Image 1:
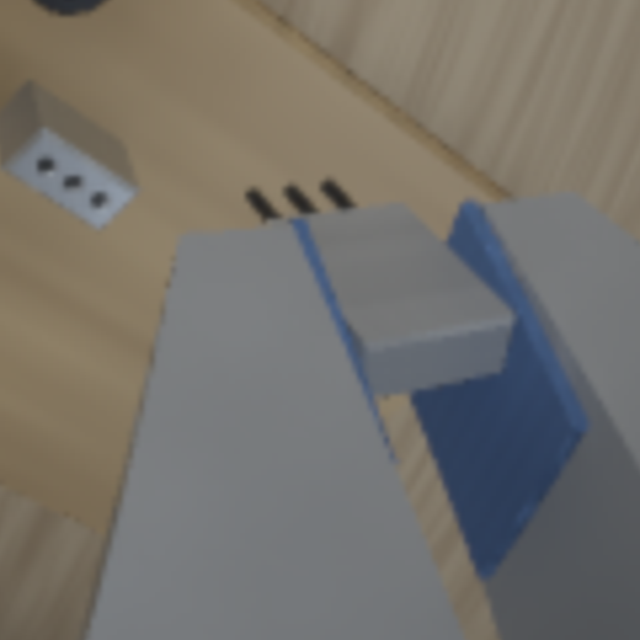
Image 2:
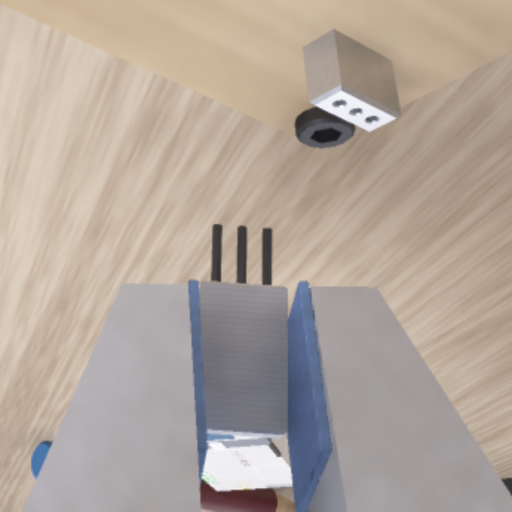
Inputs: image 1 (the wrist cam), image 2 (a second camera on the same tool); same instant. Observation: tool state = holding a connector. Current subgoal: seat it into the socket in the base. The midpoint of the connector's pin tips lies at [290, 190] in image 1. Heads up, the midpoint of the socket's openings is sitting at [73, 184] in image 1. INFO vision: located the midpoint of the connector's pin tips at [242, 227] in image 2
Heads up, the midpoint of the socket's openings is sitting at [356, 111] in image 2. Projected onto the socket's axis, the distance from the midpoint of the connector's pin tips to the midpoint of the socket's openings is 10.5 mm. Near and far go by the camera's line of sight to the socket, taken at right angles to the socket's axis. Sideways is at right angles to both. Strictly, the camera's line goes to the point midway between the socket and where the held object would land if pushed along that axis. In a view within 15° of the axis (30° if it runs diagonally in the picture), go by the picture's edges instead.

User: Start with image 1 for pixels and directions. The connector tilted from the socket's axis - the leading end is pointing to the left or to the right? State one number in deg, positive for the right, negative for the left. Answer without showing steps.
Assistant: -6
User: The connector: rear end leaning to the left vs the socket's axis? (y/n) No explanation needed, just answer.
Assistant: No
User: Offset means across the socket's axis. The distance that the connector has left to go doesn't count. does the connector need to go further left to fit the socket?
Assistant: yes
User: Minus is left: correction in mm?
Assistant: -13 mm
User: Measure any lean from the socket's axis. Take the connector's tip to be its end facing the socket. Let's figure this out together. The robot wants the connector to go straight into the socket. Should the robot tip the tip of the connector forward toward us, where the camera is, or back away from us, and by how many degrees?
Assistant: Forward toward us, 5 degrees.
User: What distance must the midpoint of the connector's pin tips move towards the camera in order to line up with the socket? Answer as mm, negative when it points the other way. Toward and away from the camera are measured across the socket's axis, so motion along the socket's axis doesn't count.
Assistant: 0
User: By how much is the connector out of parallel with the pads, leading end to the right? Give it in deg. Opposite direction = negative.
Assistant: -3
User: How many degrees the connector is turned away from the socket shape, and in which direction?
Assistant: 38° counterclockwise
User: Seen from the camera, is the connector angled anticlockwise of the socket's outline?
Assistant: Yes
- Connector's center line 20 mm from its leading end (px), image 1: [436, 359]
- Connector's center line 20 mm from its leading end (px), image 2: [238, 431]
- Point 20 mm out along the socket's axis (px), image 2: [382, 296]
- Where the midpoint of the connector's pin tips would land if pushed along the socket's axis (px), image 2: [236, 137]
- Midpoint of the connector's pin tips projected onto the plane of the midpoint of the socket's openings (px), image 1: [246, 107]
